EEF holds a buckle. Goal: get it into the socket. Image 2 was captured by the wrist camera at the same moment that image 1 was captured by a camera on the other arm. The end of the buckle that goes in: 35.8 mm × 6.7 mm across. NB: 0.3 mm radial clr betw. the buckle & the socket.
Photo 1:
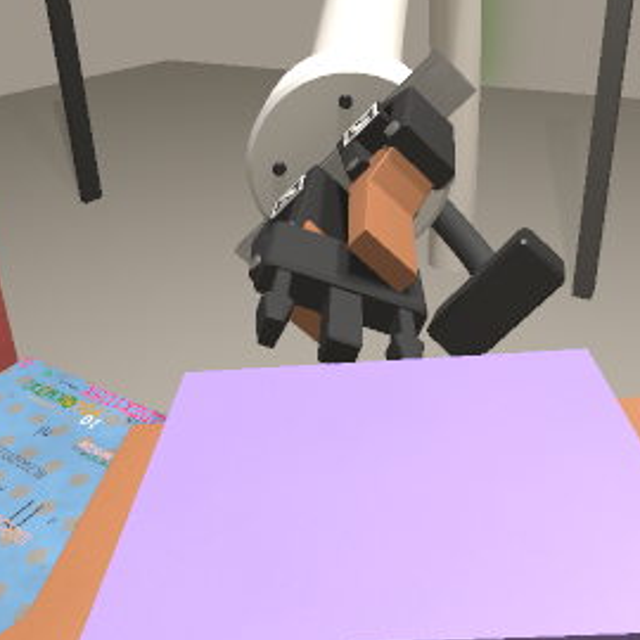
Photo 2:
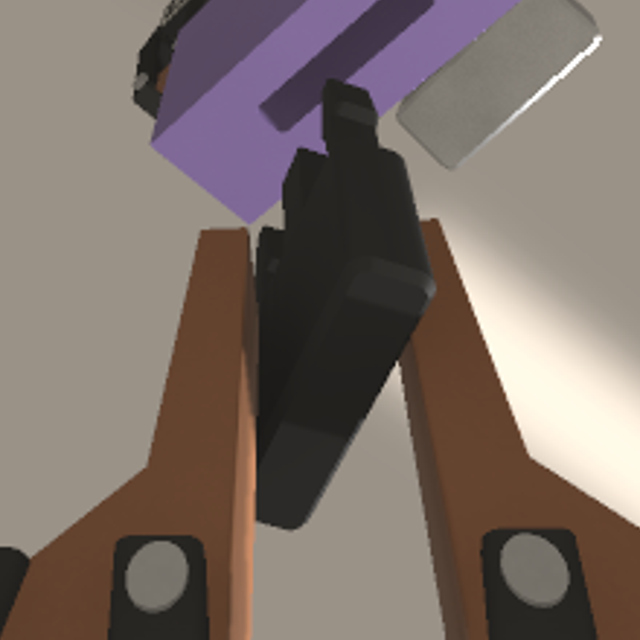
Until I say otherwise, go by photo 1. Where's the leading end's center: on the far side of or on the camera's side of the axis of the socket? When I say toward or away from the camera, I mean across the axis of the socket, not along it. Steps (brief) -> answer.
Photo 1: leading end at (339, 354), socket at (406, 422)
Photo 2: leading end at (310, 169), socket at (342, 57)
Let g be the gap along the axis, d the offset away from photo 1's camera, and s the offset to the right in photo 1
s ≈ -11.8 mm
In photo 1 it looks 13.5 mm out along the axis: 0.65 g - 0.76 d - 0.06 s = 13.5
In photo 2 it looks -7.6 mm across the axis (right is positive): -0.61 d + 0.79 s = -7.6
Solving: g = 16.4 mm, d = -2.8 mm
Answer: Camera's side

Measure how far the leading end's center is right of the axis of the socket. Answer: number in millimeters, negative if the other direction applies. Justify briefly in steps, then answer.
Leading end at (339, 354), socket at (406, 422)
Gap along the axis ≈ 16.5 mm
Pushed straight in, it lands at (337, 411)
Its miss has a component of 68.4 px left
Scale that way ≈ 5.81 px/mm
Offset = 68.4 / 5.81 = 11.8 mm
Answer: -11.8

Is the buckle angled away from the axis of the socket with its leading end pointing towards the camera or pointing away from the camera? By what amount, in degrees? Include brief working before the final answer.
Leading end at (339, 354)
30 mm back along its center line: (342, 280)
If it were straight, that would be at (342, 280)
The difference has a component of 0.0 px away from the camera
At about 3.71 px/mm, that's 0.0 / 3.71 = 0.0 mm
Its back end leans asin(0.0 / 30) = 0° that way
Answer: 0°

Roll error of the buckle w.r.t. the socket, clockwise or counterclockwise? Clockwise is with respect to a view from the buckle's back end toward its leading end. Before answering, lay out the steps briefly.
Across its leading end, its midline runs from (261, 330) to (416, 378)
Matched to the socket, that would run from (258, 359) to (422, 349)
So it's rolled about 25° counterclockwise
Answer: Counterclockwise

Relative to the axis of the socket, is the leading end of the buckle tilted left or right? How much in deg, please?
0°

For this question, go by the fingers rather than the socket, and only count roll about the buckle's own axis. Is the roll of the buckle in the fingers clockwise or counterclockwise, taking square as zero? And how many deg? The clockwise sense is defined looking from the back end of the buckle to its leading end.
24° clockwise
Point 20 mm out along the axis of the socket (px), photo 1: (399, 354)
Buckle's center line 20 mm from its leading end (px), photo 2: (316, 261)
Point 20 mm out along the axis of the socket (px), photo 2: (353, 123)
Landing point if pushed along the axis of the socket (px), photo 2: (307, 111)

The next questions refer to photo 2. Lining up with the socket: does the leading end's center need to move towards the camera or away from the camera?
Towards
